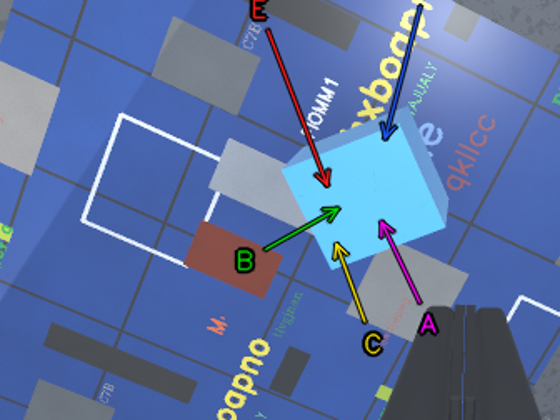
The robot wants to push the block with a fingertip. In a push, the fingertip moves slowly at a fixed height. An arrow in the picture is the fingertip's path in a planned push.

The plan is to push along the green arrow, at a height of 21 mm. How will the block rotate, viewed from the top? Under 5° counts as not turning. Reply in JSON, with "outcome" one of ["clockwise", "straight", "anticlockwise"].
{"outcome": "straight"}
